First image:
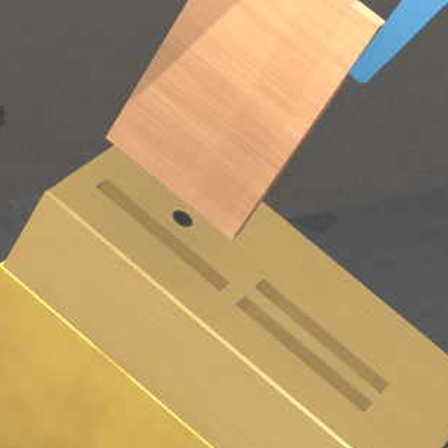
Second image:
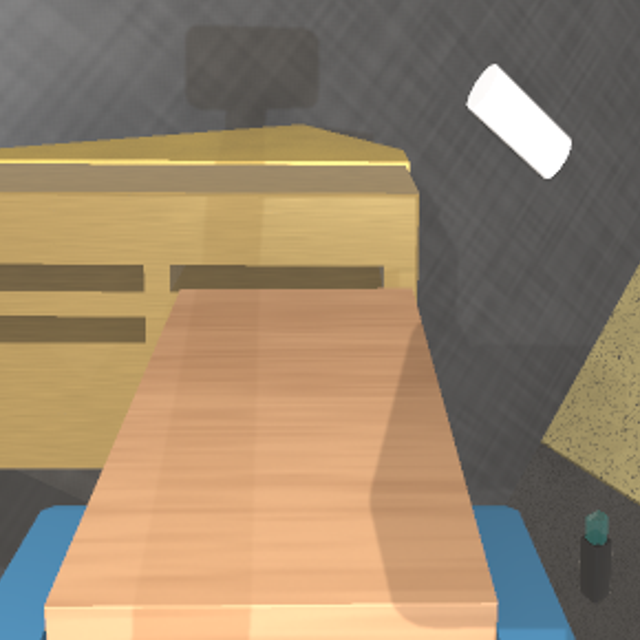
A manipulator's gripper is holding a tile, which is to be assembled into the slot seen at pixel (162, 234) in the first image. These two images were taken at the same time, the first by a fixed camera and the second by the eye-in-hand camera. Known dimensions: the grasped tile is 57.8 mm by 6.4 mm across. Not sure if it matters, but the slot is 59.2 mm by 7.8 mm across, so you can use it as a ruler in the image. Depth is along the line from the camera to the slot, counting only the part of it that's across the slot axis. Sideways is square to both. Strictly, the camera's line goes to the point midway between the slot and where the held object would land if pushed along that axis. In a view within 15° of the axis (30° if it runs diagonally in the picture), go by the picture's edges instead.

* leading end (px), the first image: (171,186)
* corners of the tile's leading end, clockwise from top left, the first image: (105,138), (113,132), (238,234), (230,240)
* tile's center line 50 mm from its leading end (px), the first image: (241,78)
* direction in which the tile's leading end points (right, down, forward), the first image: [-0.44, 0.66, 0.61]
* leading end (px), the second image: (296,300)
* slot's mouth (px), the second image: (276,279)
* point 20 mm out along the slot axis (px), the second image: (271,306)
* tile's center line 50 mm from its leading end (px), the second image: (287,417)
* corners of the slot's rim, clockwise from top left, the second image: (169,264), (384,266), (383,293), (170,292)
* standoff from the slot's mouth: 20 mm
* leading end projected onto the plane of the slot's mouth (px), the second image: (299,273)
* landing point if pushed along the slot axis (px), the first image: (146,224)
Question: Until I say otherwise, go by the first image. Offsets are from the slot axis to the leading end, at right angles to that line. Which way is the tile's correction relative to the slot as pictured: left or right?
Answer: Right
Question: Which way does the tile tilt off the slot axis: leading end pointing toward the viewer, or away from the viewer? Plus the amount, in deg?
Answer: toward, 4°
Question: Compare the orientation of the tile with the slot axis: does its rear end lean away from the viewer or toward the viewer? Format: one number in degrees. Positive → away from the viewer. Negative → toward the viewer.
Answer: 4
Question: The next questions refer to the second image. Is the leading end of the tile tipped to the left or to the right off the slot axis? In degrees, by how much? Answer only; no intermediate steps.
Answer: left, 1°
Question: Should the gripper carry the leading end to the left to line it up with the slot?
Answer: yes
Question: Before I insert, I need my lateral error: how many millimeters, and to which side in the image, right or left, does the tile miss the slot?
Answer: 6 mm, right
